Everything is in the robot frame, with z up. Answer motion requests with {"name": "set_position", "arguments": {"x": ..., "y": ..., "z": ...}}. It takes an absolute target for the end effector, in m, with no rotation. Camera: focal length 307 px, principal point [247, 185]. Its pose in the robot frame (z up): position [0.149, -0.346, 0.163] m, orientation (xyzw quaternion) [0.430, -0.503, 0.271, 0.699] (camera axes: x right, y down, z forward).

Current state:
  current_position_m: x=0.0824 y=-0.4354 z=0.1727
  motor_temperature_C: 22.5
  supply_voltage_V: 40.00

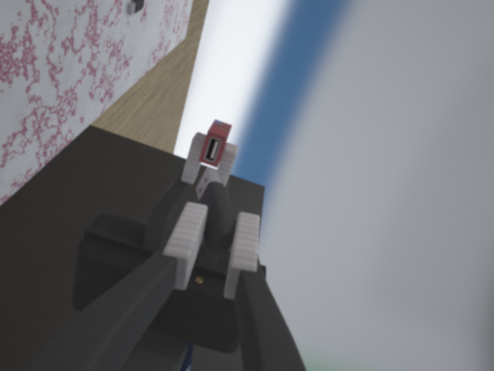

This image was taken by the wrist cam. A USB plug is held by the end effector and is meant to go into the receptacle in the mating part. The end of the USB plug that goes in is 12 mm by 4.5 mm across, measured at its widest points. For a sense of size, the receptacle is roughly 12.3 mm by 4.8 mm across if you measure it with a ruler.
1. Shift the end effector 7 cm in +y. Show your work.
Now at x=0.0824 y=-0.4354 z=0.1727
Move by x=0.0000 y=0.0700 z=0.0000
x: 0.0824 + 0.0000 = 0.0824
y: -0.4354 + 0.0700 = -0.3654
z: 0.1727 + 0.0000 = 0.1727
Answer: {"name": "set_position", "arguments": {"x": 0.0824, "y": -0.3654, "z": 0.1727}}
